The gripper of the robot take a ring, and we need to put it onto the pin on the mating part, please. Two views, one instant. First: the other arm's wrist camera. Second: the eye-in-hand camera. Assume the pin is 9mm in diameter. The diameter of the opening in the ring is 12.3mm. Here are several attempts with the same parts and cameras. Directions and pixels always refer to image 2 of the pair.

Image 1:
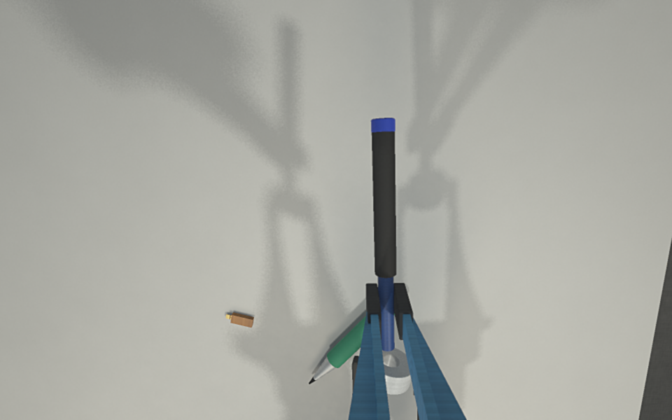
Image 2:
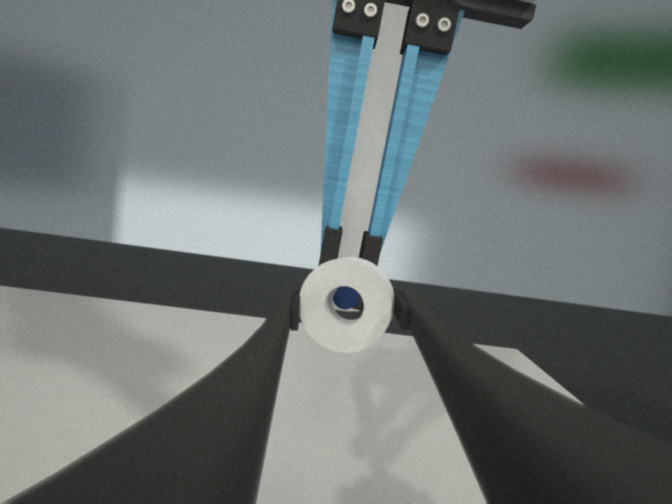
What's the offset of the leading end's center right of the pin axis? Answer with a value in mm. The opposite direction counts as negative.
1
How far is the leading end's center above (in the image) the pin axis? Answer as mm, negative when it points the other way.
0
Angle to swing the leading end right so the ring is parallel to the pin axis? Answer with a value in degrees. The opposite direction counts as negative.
-13

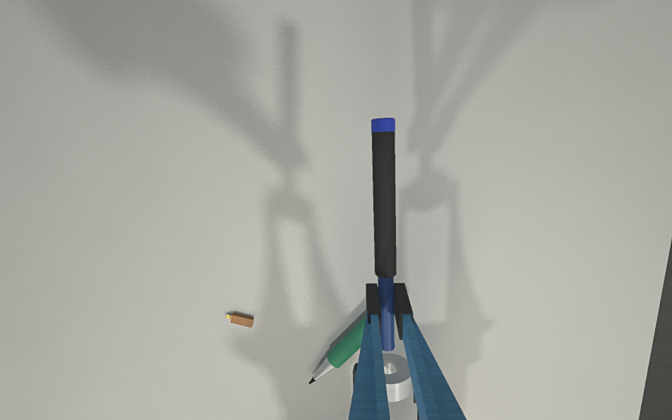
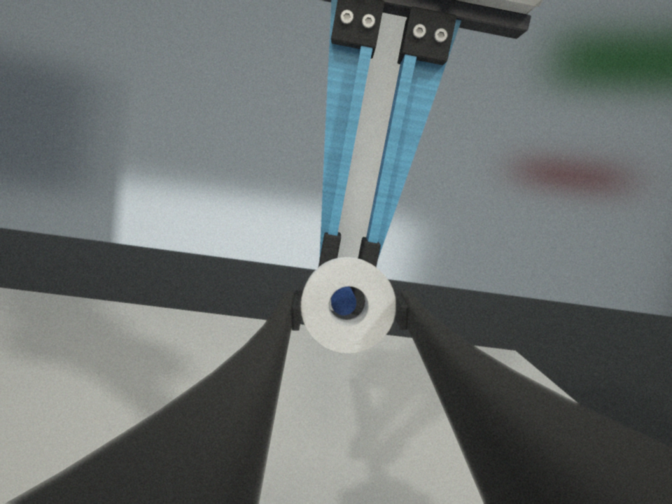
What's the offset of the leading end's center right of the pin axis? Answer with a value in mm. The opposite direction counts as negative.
1
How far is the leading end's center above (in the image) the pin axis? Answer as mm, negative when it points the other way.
2
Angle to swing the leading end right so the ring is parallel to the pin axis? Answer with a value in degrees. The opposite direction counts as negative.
1

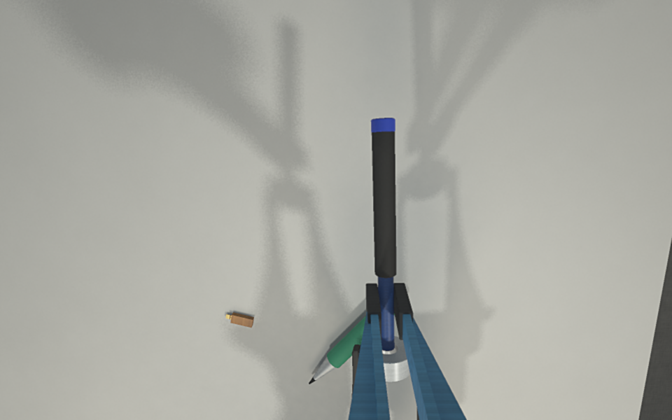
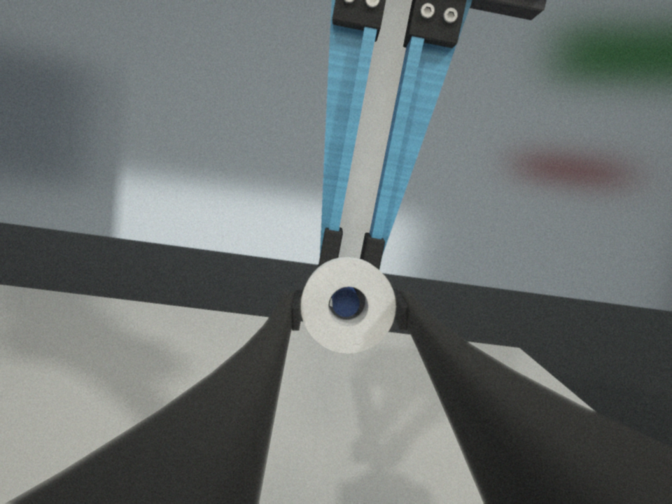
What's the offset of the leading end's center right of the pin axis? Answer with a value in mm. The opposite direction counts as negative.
0
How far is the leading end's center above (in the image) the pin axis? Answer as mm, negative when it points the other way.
1
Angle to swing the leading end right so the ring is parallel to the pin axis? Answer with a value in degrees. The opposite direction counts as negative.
0

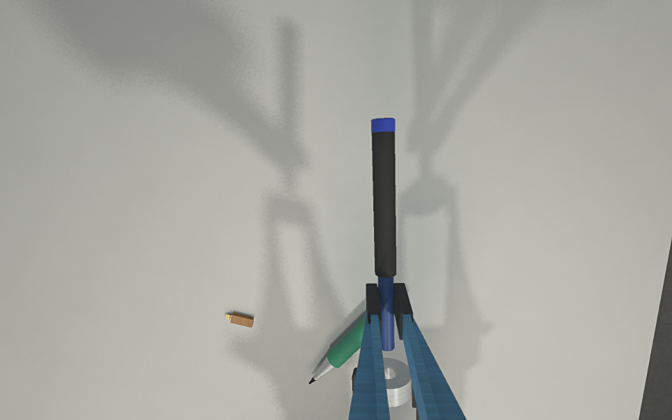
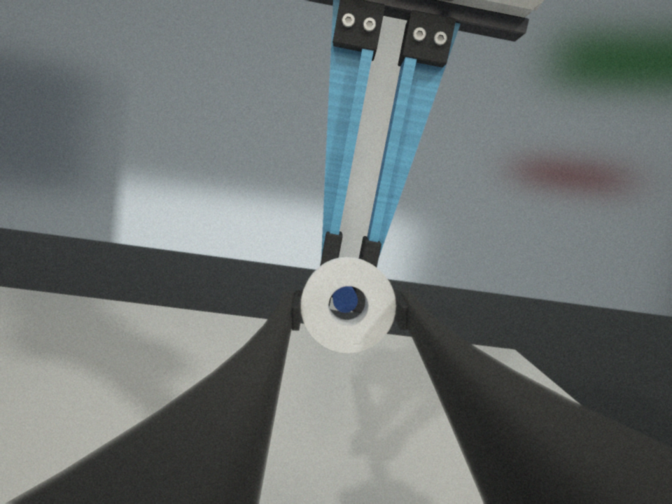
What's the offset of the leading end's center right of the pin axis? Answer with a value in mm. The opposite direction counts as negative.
0
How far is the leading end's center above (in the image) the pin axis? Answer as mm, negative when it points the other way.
2
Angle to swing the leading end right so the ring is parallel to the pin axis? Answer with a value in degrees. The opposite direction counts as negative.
0

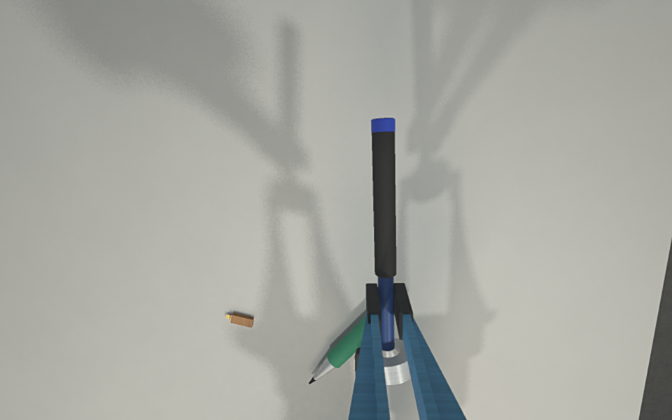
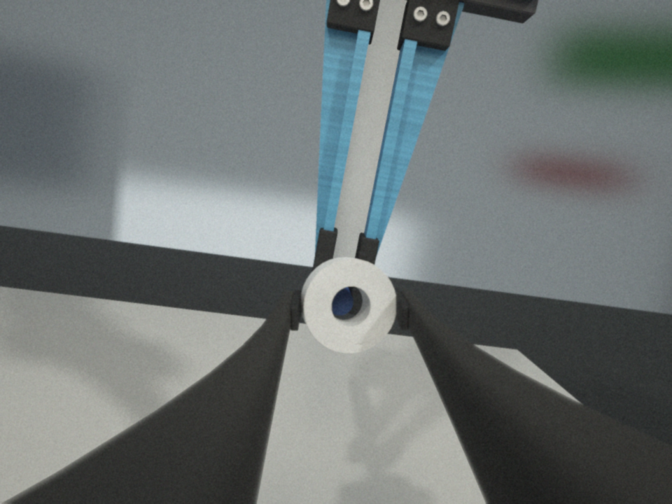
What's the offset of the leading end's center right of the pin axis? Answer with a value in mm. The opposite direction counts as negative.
1
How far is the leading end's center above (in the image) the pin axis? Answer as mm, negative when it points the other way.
1
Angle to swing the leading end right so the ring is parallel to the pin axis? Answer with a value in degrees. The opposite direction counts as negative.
9

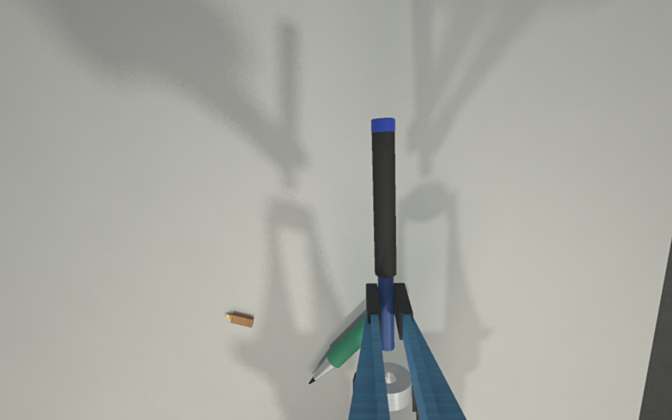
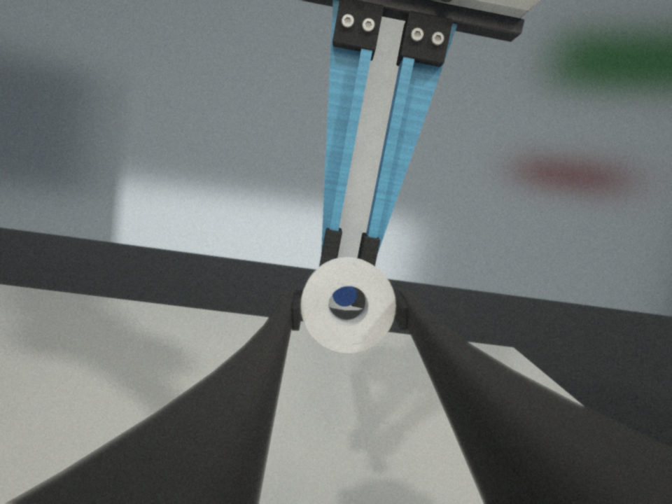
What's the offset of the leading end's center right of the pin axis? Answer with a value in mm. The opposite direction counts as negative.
0
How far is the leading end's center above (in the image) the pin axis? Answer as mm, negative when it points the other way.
0
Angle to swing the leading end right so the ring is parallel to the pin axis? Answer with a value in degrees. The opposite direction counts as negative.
0
